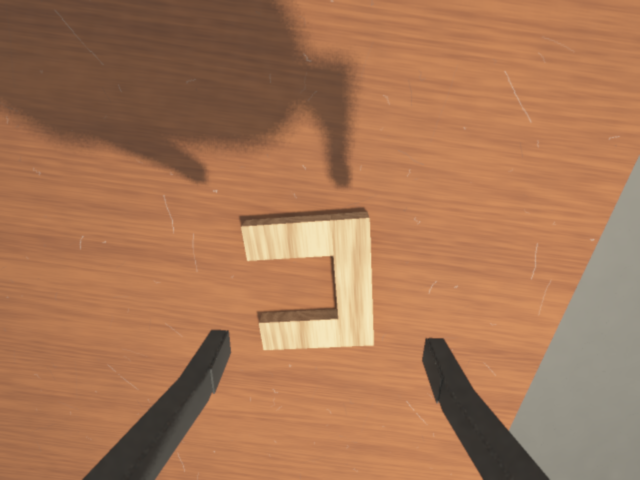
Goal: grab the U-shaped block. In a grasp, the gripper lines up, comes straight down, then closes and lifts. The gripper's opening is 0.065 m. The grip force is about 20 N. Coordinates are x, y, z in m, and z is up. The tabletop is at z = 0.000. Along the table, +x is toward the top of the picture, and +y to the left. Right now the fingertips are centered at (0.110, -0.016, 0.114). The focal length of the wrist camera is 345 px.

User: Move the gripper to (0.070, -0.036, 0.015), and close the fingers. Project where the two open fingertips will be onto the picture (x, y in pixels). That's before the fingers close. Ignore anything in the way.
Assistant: (308, 291) and (409, 294)

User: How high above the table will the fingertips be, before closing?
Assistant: 0.015 m

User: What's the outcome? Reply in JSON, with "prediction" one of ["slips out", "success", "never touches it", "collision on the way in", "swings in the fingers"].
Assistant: {"prediction": "never touches it"}

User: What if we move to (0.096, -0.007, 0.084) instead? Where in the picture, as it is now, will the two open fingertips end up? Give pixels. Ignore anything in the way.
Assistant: (232, 321) and (382, 326)

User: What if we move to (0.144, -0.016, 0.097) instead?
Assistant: (233, 229) and (423, 234)

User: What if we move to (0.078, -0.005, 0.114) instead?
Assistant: (210, 408) and (384, 416)

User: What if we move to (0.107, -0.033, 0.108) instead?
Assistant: (283, 335) and (466, 342)

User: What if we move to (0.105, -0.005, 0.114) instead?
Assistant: (200, 350) and (389, 357)

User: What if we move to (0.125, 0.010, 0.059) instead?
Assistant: (205, 236) and (343, 240)

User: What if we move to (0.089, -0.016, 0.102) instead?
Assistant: (244, 363) and (409, 370)
